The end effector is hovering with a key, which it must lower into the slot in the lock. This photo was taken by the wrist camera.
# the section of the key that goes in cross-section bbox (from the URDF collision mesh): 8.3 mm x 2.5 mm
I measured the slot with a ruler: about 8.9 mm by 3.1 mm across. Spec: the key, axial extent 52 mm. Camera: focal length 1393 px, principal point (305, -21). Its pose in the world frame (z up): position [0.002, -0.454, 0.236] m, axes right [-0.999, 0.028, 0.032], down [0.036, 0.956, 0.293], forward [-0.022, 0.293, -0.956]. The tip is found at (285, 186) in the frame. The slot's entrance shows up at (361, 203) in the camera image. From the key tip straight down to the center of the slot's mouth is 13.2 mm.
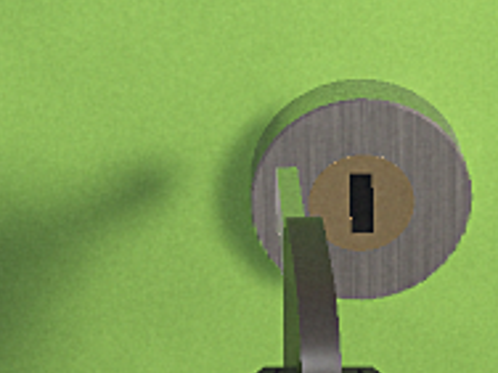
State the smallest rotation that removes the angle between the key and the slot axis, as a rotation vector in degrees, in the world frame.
[3, 3, 0]
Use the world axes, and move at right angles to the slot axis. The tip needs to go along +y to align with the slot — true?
Yes
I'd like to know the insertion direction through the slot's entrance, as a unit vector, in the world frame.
[0.00, 0.00, -1.00]
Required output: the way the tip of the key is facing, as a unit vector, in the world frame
[0.04, -0.05, -1.00]
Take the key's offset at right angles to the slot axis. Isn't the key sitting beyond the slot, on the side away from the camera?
No
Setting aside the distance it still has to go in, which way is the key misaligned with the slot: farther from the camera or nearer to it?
Nearer
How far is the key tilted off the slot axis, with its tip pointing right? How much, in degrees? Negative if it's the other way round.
-2.3
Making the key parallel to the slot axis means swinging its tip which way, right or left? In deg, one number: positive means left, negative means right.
-2.3
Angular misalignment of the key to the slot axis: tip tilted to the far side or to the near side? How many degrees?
Near side, 3.1 degrees
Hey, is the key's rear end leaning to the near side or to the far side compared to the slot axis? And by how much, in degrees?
Far side, 3.1 degrees
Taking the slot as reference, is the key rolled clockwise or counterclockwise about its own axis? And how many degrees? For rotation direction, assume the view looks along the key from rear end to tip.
Clockwise, 1.6 degrees
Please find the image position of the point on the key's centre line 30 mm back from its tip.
(303, 325)
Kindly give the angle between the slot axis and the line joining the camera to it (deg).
26.5 degrees
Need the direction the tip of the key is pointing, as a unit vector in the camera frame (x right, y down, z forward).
[-0.08, -0.34, 0.94]
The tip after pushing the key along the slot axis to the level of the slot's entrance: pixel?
(283, 142)
